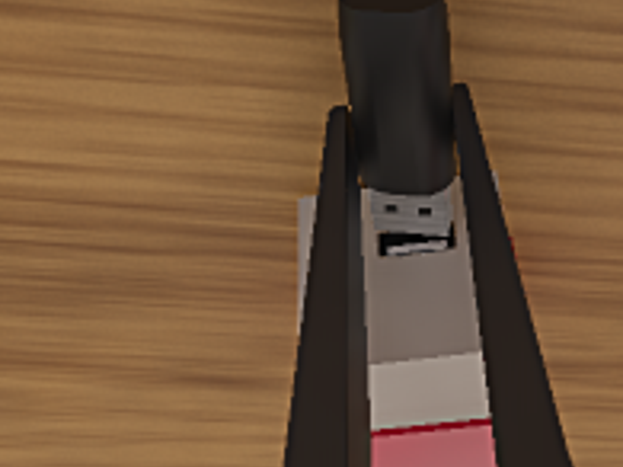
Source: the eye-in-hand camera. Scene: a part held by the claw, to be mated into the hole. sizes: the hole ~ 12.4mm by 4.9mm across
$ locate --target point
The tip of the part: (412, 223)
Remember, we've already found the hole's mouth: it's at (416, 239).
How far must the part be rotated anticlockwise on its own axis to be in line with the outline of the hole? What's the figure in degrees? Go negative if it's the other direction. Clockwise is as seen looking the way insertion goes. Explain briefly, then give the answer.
Across its tip, its midline runs from (376, 219) to (450, 226)
Matched to the hole, that would run from (375, 226) to (450, 220)
So it's rolled about 13° clockwise
So: 13

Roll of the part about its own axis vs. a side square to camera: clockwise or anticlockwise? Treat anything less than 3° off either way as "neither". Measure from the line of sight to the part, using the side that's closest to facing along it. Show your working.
Across its tip, its midline runs from (376, 219) to (450, 226)
Square to the camera, that would run from (375, 226) to (450, 219)
So it's rolled about 14° clockwise
So: clockwise

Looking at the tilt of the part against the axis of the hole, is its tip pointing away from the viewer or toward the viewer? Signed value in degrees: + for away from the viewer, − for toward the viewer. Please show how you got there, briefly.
If it were straight, the part would be seen about 36° from end-on
It's seen about 40° from end-on
Its tail end leans 40 - 36 = 4° away from the viewer, so its tip points toward the viewer
So: -4

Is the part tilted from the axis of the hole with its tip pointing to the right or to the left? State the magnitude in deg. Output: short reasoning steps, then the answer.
Tip at (412, 223)
30 mm back along its center line: (399, 83)
If it were straight, that would be at (381, 97)
The difference has a component of 20.1 px to the right
At about 7.21 px/mm, that's 20.1 / 7.21 = 2.8 mm
Its tail end leans asin(2.8 / 30) = 5° that way, so its tip points to the left
So: 5° left

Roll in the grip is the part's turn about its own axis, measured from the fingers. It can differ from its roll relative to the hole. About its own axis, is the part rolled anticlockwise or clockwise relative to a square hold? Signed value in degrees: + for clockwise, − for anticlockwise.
13
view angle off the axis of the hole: 35°
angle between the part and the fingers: 91°
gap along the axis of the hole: 4.6 mm
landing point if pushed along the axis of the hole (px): (416, 239)
